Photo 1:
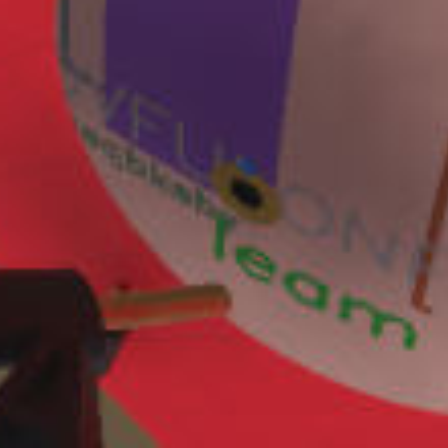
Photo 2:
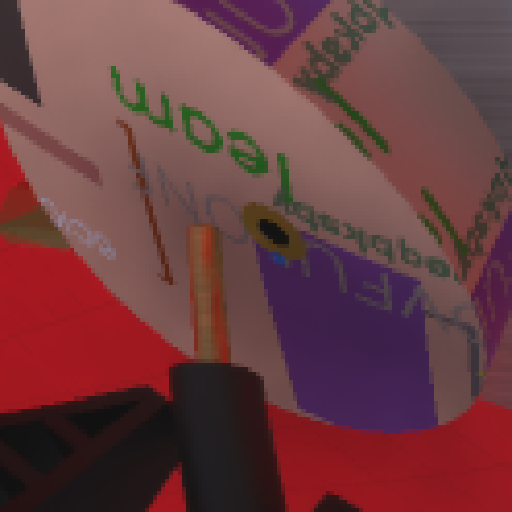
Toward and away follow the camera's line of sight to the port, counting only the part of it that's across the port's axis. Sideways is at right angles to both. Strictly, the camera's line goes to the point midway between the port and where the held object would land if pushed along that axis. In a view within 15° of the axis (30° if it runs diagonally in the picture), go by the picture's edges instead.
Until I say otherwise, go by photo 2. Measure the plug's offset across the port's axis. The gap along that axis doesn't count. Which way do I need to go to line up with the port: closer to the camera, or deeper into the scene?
Deeper into the scene.
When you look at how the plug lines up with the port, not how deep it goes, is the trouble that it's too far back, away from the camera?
No
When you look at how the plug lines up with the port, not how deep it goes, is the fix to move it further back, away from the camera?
Yes
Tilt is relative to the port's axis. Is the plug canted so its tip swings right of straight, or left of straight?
Left
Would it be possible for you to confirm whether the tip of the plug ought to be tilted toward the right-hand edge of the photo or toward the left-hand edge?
It ought to be tilted toward the right-hand edge.
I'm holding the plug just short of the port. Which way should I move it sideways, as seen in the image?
Right.
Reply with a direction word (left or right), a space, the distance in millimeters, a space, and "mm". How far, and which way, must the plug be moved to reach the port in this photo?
right 7 mm
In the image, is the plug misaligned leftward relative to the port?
Yes
